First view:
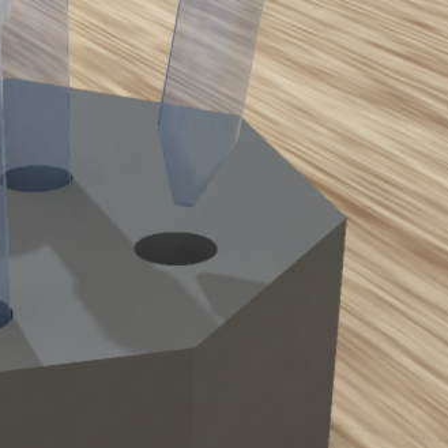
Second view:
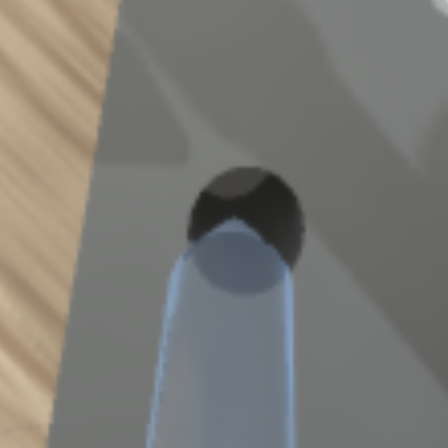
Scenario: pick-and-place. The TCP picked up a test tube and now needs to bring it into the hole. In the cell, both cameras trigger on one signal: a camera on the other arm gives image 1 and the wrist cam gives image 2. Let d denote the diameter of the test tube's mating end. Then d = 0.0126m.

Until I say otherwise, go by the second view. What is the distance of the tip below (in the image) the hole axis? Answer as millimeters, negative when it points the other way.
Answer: -1.8
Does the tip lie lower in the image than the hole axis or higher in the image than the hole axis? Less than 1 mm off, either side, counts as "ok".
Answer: Higher
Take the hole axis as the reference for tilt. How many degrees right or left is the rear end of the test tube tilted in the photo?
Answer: 4° left.
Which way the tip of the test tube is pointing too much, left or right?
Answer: It points too much to the right.
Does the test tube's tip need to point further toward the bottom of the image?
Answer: Yes
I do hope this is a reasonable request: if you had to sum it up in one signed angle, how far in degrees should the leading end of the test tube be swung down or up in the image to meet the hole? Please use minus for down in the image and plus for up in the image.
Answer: -15°
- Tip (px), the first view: [183, 204]
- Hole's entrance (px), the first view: [175, 248]
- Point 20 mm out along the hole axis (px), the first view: [178, 129]
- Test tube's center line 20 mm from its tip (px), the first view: [207, 76]
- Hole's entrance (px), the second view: [246, 230]
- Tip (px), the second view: [234, 233]
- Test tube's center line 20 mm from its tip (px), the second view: [227, 347]
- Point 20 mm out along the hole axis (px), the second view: [257, 282]
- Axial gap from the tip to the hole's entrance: 8.5 mm
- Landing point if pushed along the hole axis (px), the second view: [230, 213]
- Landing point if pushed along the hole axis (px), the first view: [182, 254]
